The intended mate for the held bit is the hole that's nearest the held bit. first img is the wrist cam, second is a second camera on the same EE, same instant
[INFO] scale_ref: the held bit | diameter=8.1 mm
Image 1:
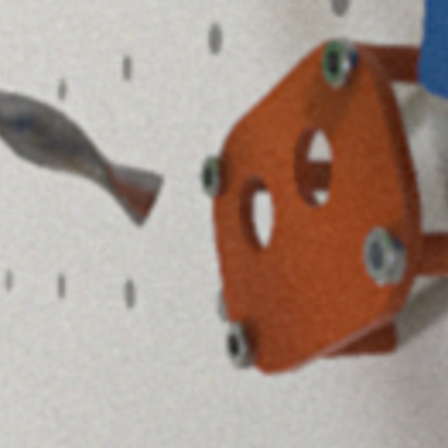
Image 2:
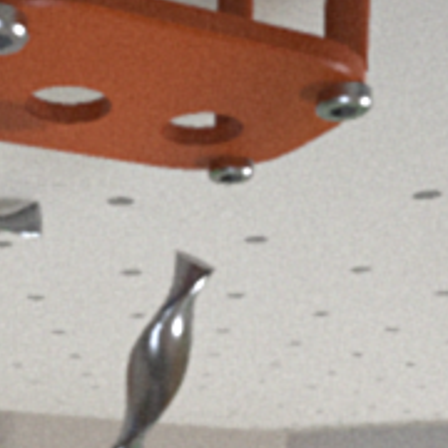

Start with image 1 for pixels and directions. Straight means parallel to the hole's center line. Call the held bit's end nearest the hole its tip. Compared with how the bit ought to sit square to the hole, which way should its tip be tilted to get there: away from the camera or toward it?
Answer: Away from the camera

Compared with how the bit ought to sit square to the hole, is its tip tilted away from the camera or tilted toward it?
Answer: Toward it

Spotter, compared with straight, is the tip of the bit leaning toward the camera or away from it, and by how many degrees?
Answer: Toward the camera, 3.0°

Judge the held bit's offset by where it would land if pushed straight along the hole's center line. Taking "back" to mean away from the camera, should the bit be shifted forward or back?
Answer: forward

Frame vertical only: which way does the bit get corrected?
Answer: Toward the bottom

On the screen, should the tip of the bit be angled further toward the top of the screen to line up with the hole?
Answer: Yes

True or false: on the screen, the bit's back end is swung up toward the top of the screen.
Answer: True

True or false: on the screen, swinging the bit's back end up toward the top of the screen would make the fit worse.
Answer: True
